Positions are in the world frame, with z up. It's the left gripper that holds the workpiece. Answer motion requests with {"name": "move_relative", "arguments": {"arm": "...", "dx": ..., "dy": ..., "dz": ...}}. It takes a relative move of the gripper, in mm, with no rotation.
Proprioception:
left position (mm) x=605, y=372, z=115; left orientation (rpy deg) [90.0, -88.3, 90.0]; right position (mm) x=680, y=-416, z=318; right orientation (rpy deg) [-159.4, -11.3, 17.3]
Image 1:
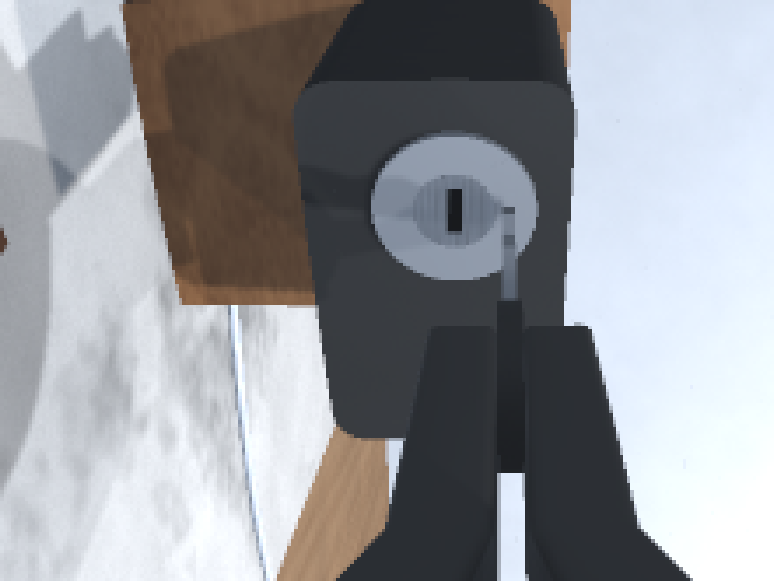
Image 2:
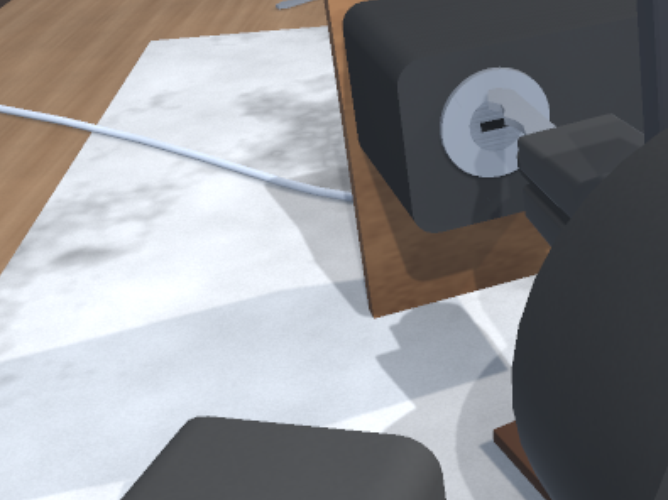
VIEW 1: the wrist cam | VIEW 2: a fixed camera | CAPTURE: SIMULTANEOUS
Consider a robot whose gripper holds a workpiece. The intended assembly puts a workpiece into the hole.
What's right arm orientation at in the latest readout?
[-159.4, -11.3, 17.3]

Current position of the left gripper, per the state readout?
x=605, y=372, z=115

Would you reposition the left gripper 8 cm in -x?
{"name": "move_relative", "arguments": {"arm": "left", "dx": -80, "dy": 0, "dz": 0}}
